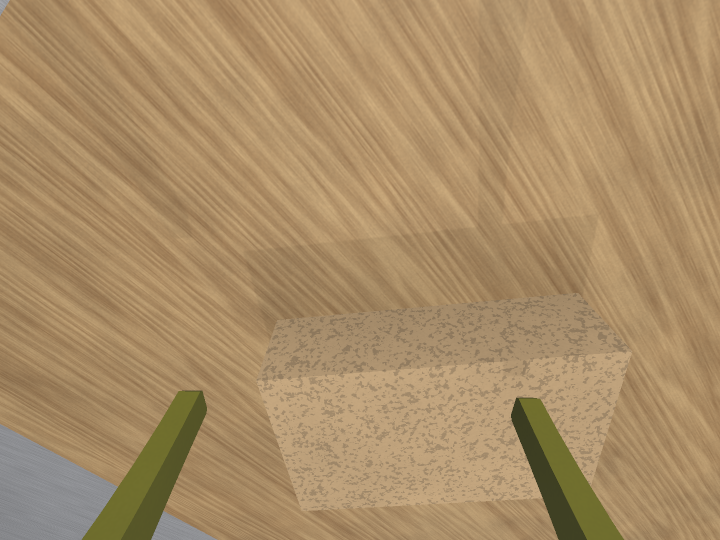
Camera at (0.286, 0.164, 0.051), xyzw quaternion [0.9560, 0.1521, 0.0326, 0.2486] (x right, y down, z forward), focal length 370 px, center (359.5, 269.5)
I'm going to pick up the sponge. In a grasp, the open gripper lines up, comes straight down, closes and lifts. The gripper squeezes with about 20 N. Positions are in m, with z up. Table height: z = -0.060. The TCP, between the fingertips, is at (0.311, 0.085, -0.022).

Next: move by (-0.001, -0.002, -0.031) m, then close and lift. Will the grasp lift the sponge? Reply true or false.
false

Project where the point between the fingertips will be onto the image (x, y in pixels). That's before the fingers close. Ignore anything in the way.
(355, 335)

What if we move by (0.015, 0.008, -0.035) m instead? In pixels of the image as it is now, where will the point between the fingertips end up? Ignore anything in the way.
(408, 319)
